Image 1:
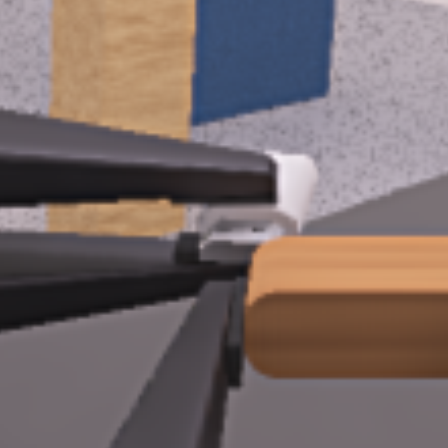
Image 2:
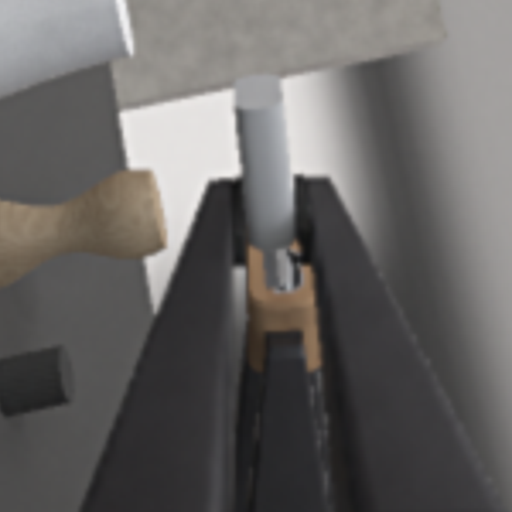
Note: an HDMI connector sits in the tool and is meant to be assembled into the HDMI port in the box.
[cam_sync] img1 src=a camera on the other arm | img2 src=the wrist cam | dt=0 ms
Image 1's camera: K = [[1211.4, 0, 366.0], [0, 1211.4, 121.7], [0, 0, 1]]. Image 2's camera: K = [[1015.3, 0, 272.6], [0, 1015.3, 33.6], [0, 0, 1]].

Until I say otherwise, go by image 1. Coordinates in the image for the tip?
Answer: (237,251)

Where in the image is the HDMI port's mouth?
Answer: (322,270)

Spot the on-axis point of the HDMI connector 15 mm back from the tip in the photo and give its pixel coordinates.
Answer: (253,217)

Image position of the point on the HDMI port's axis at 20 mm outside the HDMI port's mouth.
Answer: (324,213)

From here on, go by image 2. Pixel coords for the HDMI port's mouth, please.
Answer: (288,269)

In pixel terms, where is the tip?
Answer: (276,270)

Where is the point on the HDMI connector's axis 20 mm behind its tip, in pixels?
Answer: (266,175)

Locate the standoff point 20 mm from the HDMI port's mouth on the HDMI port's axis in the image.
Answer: (287,188)

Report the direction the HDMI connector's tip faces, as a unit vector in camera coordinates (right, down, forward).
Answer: [0.09, 0.95, 0.29]

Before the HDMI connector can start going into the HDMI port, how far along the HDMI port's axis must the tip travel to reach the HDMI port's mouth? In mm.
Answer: 11 mm

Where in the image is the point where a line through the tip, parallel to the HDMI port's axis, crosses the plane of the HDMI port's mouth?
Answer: (277,316)

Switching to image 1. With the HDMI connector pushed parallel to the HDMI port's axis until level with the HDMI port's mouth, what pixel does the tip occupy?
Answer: (231,284)

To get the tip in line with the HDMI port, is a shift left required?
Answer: no

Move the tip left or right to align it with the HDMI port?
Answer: right

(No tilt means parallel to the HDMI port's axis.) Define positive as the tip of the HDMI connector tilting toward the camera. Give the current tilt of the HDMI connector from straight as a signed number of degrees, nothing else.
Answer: 4

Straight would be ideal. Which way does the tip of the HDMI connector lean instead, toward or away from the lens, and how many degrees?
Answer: Toward the lens, 4°

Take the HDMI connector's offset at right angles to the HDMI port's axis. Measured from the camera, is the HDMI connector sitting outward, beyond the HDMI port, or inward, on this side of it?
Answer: Outward

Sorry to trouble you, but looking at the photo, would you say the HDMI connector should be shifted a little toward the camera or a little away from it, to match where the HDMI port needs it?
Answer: toward

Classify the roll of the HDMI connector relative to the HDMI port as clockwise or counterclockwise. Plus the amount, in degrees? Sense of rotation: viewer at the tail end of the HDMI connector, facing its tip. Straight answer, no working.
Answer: 0 deg

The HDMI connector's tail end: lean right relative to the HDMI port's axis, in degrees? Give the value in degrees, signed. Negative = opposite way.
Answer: 7

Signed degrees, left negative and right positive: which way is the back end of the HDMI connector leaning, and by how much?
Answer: +7°
